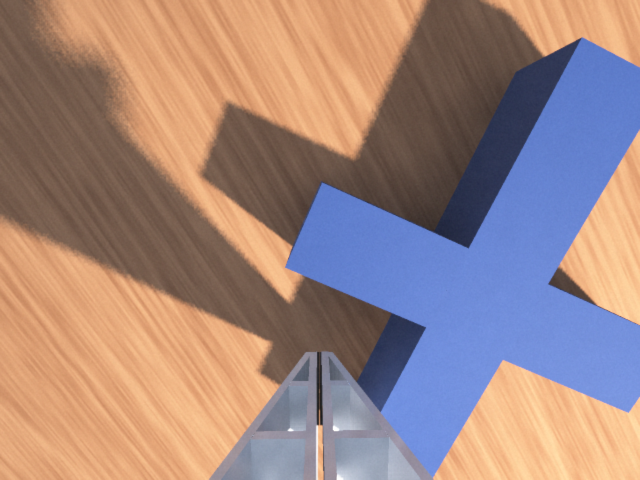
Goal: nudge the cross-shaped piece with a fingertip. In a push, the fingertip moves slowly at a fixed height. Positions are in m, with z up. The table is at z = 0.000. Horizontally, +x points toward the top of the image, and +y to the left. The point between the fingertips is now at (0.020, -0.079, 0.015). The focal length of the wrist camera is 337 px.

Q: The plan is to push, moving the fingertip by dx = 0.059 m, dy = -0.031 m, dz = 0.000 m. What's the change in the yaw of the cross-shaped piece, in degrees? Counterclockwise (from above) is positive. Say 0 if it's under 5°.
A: -30
